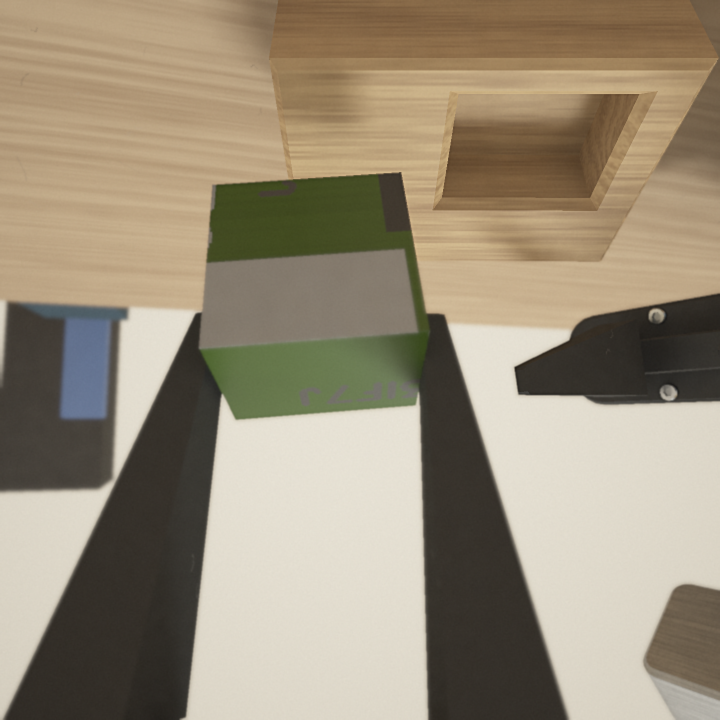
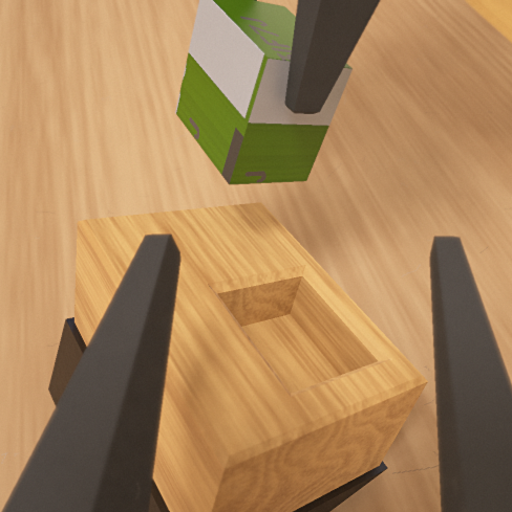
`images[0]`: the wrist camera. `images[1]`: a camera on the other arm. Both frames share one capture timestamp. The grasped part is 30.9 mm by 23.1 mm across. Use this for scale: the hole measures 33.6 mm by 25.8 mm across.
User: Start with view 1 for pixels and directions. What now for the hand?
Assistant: Tilt the grasped part's rear end 5.8 degrees left, pivoting on its leading end. Shift the grasped part 42.4 mm right and 9.5 mm away from the camera. Then slide it straight in.
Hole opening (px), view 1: (531, 157)
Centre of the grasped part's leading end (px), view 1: (313, 228)
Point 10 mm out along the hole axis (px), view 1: (539, 192)
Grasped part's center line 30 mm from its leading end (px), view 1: (320, 371)
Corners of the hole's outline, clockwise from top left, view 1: (459, 100), (642, 100), (591, 204), (442, 203)
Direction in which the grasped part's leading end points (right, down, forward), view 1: [-0.08, -0.86, 0.51]
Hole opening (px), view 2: (299, 321)
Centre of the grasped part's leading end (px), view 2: (240, 147)
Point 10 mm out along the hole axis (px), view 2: (310, 289)
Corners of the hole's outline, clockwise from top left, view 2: (218, 287), (304, 270), (381, 355), (293, 387)
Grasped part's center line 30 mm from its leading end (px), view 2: (275, 35)
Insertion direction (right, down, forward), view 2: [-0.30, 0.77, 0.57]
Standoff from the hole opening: 22.5 mm
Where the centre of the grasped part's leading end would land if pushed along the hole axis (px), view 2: (225, 218)
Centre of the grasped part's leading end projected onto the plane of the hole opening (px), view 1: (319, 144)
